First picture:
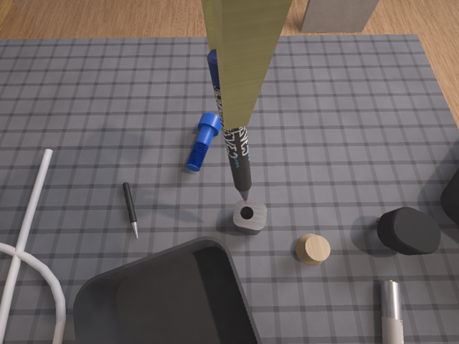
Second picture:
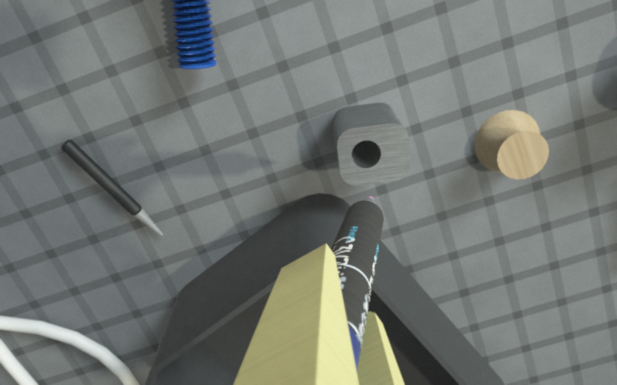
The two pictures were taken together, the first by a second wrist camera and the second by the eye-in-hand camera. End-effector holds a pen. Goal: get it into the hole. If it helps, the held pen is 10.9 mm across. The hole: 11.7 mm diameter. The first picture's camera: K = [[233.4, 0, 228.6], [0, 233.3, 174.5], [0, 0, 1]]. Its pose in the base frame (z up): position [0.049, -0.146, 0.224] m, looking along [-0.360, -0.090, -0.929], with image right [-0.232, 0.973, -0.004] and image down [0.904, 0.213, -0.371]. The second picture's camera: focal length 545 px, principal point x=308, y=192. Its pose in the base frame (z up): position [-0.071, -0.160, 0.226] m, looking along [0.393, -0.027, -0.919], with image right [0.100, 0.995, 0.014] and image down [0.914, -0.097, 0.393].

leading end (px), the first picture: x=246, y=202
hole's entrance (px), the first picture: x=246, y=212
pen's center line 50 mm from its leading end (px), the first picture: x=239, y=160
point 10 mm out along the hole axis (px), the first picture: x=247, y=210
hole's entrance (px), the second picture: x=366, y=154
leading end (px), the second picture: x=370, y=197
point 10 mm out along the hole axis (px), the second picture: x=369, y=163
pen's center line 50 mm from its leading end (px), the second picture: x=356, y=246
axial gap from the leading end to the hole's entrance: 3.79 cm
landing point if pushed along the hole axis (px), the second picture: x=359, y=159
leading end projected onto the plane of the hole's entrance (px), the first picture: x=243, y=214
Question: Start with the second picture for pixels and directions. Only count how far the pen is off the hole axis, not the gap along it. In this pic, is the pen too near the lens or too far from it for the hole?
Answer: Too far
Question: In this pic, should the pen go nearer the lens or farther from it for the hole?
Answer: Nearer
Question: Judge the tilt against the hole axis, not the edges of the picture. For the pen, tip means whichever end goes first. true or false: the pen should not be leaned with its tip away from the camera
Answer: true
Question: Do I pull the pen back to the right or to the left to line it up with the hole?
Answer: right
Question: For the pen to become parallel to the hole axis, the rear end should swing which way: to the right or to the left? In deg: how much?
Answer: right, 8 deg
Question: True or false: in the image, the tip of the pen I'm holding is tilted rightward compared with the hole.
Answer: True
